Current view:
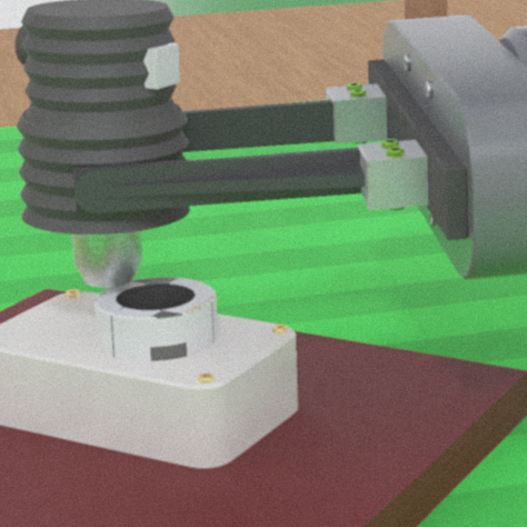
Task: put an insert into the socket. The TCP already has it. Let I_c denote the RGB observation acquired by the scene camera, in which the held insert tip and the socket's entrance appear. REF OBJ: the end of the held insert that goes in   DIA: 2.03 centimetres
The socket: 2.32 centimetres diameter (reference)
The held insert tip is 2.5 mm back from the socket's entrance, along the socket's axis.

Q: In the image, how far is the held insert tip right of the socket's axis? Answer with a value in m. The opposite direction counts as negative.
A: -0.0131

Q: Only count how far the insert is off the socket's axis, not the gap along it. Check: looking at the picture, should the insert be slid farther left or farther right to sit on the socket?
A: Farther right

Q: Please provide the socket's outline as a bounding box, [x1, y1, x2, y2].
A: [115, 283, 195, 310]

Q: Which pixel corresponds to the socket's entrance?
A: (155, 296)

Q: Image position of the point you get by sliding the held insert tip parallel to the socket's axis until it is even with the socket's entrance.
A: (109, 288)

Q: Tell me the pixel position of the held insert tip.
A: (109, 280)

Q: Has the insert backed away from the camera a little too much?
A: Yes

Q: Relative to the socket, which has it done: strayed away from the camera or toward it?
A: away

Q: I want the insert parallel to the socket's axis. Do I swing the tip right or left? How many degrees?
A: right, 1 deg

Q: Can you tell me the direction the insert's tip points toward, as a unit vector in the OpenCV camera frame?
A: [0.01, 0.97, 0.22]
